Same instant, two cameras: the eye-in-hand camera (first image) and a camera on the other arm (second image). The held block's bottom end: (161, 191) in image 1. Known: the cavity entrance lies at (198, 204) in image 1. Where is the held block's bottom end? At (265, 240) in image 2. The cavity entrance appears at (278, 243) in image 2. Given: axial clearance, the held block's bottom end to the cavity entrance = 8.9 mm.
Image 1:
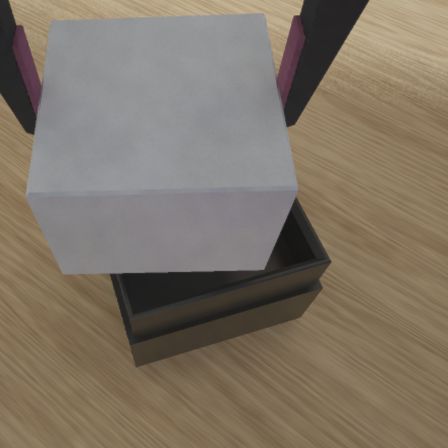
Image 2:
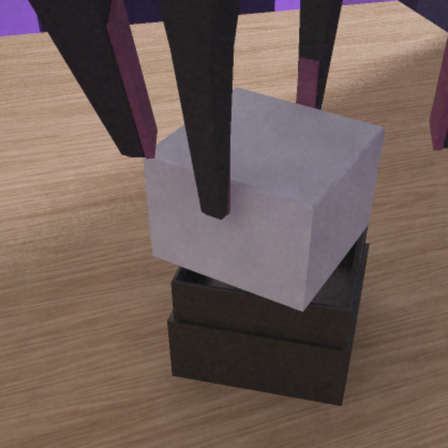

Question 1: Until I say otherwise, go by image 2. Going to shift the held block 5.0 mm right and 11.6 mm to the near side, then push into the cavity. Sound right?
Not yet. That move goes the wrong way. Roll the held block 16° counterclockwise, as seen from its tail end. Shift the held block 5.0 mm right and 11.6 mm to the far side. Then slide it straight in.
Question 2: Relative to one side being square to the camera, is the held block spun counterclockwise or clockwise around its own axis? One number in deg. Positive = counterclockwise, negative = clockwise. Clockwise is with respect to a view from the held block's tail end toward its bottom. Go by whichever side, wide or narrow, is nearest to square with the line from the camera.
-26
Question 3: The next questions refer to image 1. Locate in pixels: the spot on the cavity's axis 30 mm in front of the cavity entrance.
(204, 144)
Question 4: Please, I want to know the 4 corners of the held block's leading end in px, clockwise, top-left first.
(78, 127), (241, 122), (260, 268), (66, 273)
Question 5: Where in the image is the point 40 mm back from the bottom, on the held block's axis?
(158, 94)
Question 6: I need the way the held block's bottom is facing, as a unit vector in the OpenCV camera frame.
[0.03, 0.45, 0.89]
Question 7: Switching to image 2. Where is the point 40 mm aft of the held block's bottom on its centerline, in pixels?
(269, 140)
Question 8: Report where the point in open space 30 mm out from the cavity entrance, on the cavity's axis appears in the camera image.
(282, 174)
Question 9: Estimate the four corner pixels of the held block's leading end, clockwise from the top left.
(155, 257), (236, 184), (366, 226), (301, 311)
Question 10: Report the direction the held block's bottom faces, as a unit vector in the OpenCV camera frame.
[-0.05, 0.71, 0.70]
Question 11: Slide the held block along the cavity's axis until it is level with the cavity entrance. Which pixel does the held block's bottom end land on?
(264, 260)
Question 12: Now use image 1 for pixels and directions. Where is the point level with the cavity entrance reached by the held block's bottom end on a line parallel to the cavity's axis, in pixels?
(161, 206)
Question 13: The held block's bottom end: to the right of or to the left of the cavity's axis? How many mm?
left, 12.6 mm
